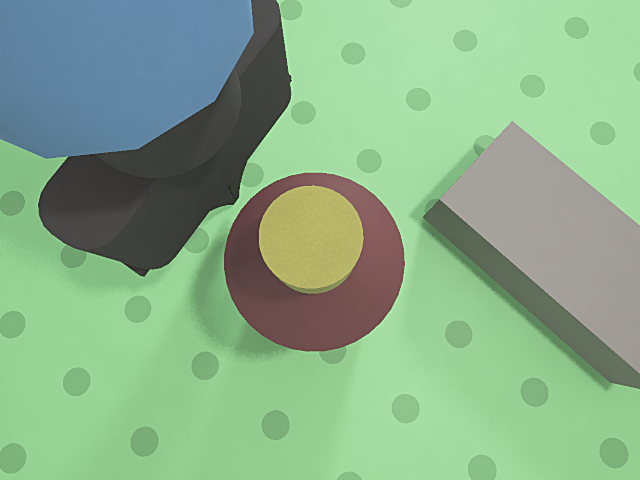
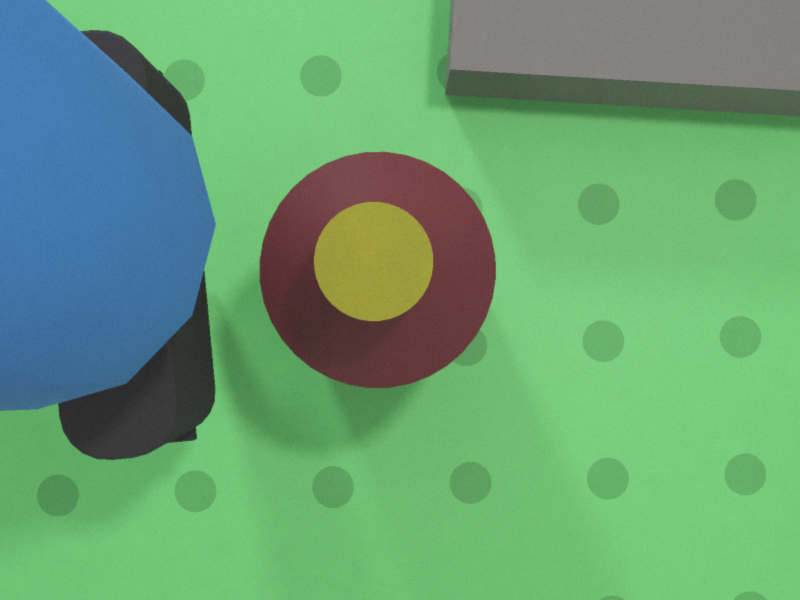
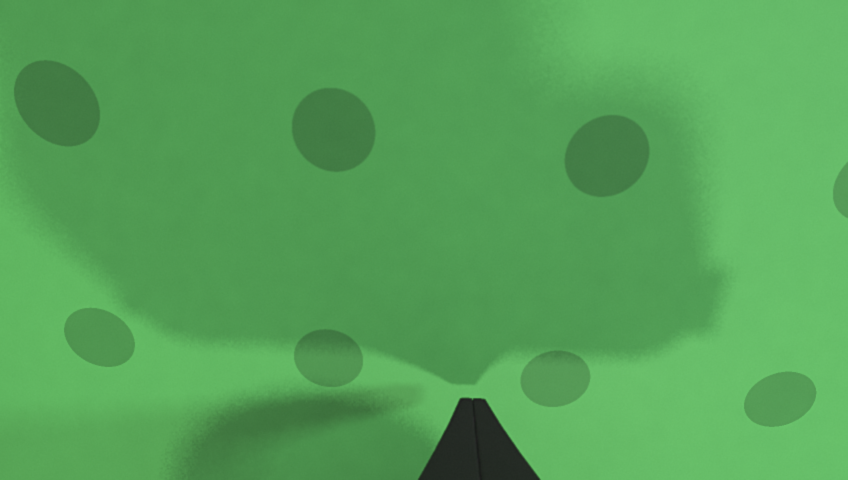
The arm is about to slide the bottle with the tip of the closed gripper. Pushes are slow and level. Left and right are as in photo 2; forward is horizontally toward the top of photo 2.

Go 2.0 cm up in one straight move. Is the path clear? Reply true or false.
true
